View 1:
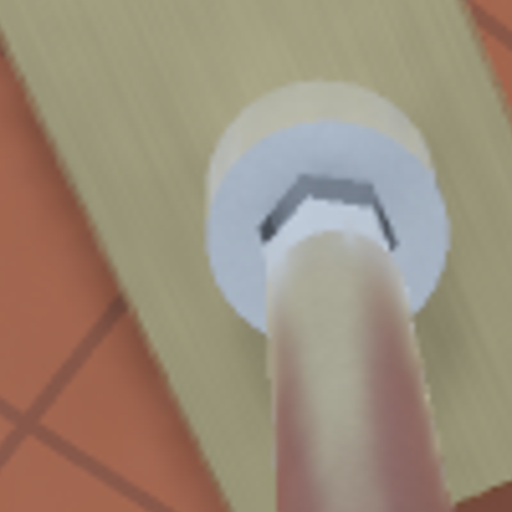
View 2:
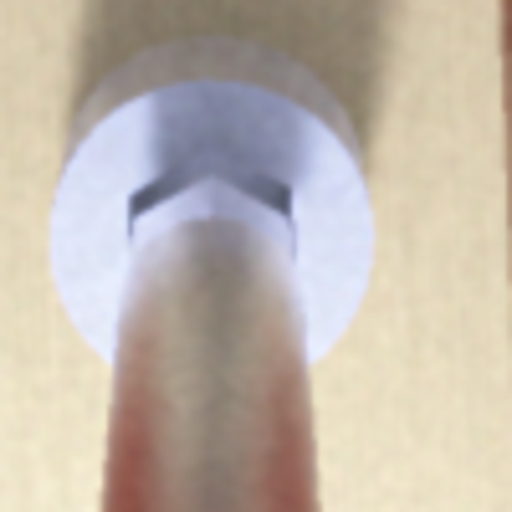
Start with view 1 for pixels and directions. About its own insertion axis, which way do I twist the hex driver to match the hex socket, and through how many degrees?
Counterclockwise, through 3 degrees.
